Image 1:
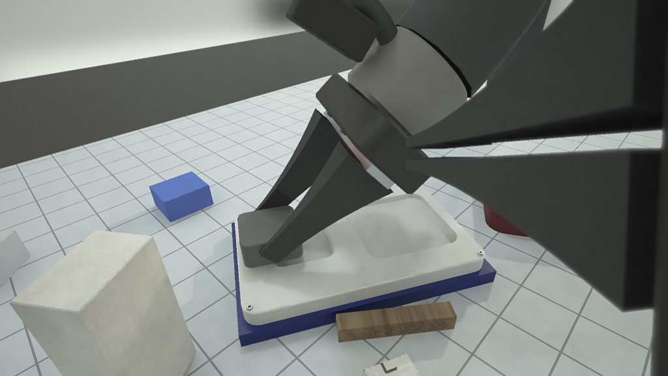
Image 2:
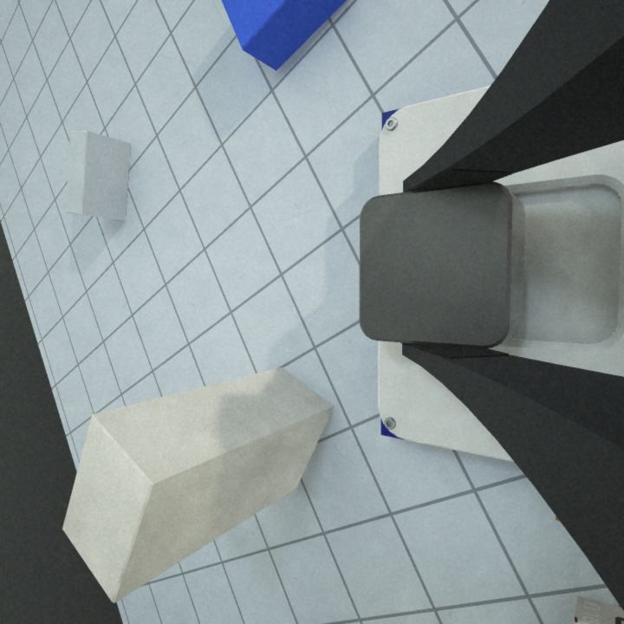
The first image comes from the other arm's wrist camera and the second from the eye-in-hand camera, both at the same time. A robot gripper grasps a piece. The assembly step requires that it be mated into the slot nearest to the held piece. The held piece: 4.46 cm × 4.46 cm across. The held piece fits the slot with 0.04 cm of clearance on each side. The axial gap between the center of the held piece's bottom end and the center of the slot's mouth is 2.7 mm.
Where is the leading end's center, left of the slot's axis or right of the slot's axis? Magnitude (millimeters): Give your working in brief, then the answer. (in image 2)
Leading end at [449, 269], slot at [528, 265]
Gap along the axis ≈ 2.7 mm
Pushed straight in, it lands at [451, 270]
Its miss has a component of 76.2 px left
Scale that way ≈ 3.33 px/mm
Offset = 76.2 / 3.33 = 22.9 mm
Final answer: left, 22.9 mm
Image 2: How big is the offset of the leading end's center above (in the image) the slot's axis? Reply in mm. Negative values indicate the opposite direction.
-0.9
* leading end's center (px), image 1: [271, 245]
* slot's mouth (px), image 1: [300, 241]
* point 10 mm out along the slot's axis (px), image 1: [299, 231]
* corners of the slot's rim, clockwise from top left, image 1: [268, 230], [320, 220], [334, 253], [276, 266]
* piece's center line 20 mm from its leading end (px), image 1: [268, 224]
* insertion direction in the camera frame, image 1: [0.03, 0.85, 0.52]
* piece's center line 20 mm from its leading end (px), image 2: [427, 267]
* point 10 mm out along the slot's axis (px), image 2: [522, 264]
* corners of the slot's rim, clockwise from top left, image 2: [453, 198], [622, 178], [616, 346], [451, 336]
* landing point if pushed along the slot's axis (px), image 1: [271, 247]
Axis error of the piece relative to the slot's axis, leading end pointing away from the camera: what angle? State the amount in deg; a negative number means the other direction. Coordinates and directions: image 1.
-1
